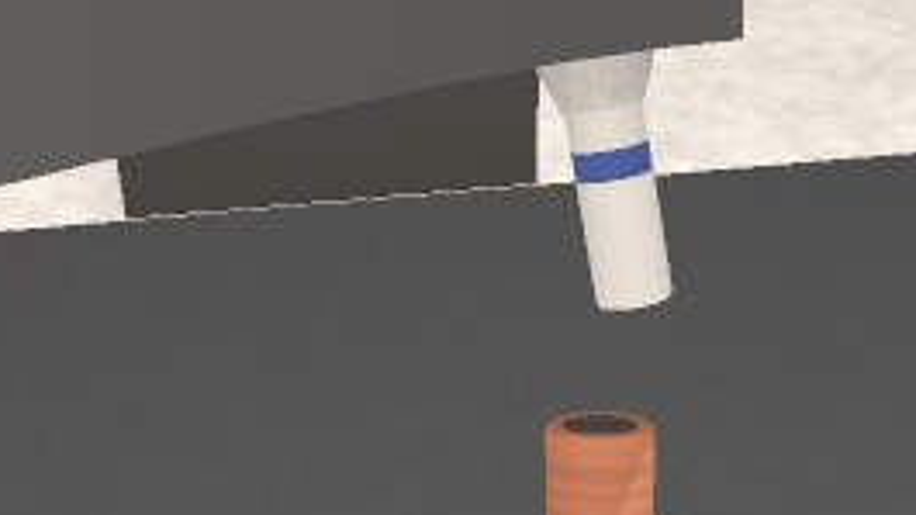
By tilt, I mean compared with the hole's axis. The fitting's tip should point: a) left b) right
a

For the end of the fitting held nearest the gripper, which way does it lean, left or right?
left

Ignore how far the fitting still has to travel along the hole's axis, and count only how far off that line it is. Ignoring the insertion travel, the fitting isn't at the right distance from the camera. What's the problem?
It's too close to the camera.

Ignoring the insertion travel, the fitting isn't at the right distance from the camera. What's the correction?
Move it farther from the camera.

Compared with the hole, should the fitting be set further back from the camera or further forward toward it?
Further back

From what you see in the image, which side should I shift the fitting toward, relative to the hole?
The left

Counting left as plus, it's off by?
-3.1 mm

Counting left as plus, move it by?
3.1 mm
